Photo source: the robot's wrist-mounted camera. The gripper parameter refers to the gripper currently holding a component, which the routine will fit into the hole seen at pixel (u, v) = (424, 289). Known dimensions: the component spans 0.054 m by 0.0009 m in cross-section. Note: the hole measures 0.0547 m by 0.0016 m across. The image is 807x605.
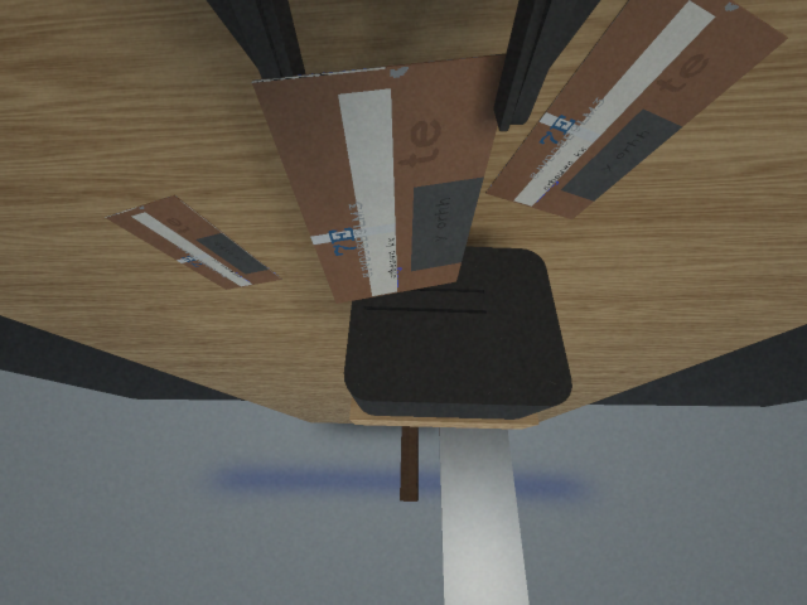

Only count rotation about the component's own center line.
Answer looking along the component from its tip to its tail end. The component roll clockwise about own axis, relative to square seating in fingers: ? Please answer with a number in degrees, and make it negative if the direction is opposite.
12
